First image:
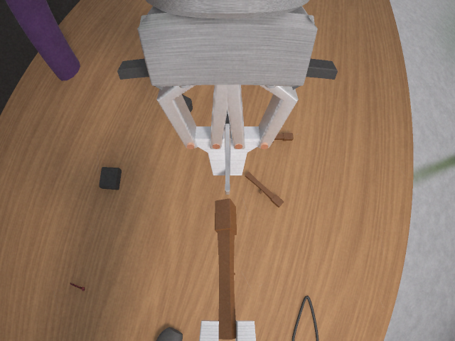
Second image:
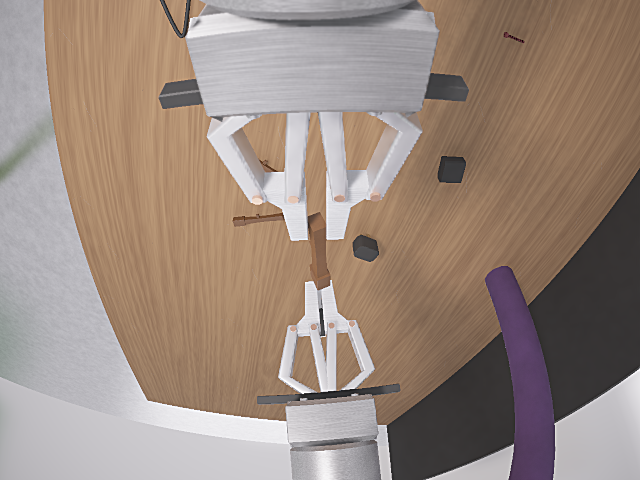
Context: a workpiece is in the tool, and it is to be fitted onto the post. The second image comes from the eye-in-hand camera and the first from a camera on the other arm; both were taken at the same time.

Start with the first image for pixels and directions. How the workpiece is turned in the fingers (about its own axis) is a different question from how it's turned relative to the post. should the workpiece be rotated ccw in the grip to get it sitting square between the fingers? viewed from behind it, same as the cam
no

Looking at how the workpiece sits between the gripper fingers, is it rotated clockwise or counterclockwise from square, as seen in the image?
Counterclockwise

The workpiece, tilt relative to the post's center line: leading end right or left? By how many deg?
0.8 degrees left

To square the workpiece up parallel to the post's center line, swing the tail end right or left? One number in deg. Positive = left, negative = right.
+0.8

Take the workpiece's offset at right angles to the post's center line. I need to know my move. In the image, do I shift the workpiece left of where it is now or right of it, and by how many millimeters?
Right of it, 1 mm

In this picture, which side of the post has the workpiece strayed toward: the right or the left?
It has strayed toward the left.

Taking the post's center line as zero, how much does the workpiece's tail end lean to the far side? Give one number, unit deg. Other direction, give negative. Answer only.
-1.9

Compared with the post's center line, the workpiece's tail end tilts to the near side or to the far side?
Near side

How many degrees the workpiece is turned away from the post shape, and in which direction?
18.3° counterclockwise

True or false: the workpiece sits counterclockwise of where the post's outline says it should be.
True.

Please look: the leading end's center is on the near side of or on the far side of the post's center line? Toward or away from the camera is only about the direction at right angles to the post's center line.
Near side

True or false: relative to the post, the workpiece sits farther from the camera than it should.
False
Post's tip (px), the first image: (227, 193)
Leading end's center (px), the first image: (225, 203)
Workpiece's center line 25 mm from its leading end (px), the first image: (226, 242)
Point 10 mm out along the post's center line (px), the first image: (227, 207)
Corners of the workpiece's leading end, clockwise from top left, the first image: (214, 200), (230, 197), (236, 206), (221, 208)
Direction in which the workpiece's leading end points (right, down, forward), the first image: [-0.01, -0.83, 0.56]
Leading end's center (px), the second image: (320, 280)
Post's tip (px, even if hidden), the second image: (318, 278)
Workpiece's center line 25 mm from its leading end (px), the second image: (319, 266)
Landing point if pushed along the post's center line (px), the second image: (320, 286)
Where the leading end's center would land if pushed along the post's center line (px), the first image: (225, 188)
